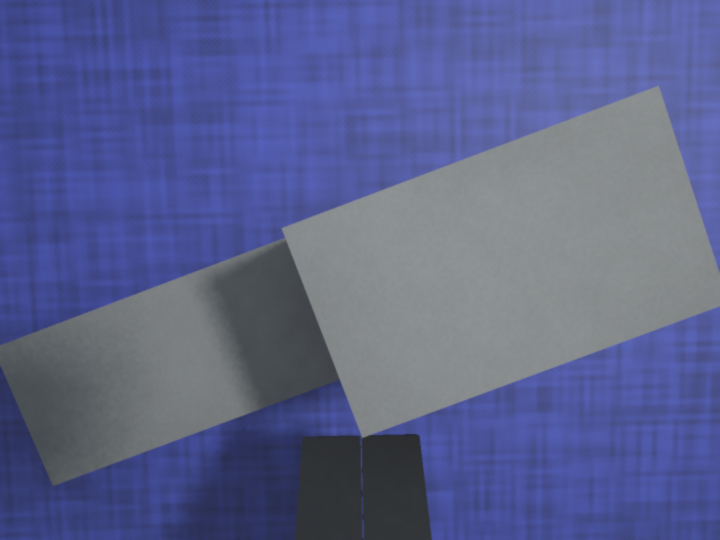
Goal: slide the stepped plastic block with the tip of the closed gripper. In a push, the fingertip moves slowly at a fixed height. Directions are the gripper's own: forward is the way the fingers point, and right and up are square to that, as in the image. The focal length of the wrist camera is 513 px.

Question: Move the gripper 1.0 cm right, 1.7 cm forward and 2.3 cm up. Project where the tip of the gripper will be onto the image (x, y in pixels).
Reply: (404, 337)

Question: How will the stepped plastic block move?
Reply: It slides along with almost no turn.
